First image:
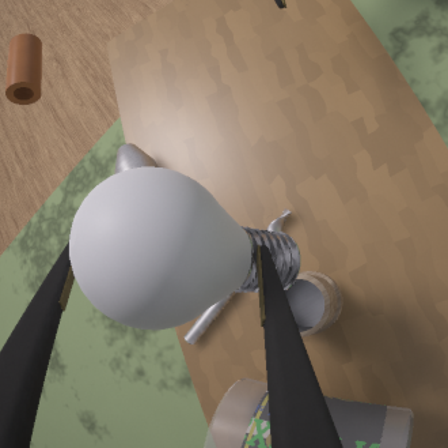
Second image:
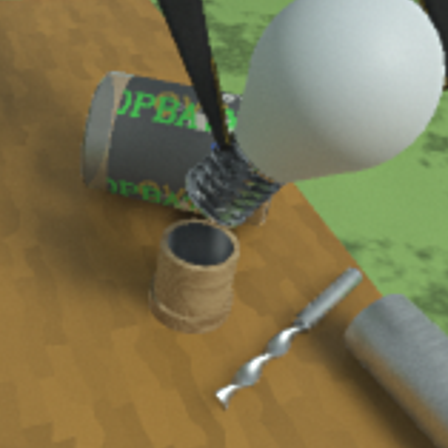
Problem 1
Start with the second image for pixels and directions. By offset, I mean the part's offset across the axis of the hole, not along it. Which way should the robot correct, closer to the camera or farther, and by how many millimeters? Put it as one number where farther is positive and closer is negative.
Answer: +20.0 mm
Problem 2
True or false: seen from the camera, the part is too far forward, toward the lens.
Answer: True
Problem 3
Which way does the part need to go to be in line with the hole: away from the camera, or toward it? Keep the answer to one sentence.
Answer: It needs to go away from the camera.
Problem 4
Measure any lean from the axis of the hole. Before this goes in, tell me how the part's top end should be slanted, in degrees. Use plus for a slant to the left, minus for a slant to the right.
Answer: +31°
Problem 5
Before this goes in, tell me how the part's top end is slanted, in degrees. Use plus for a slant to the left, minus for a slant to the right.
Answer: -31°
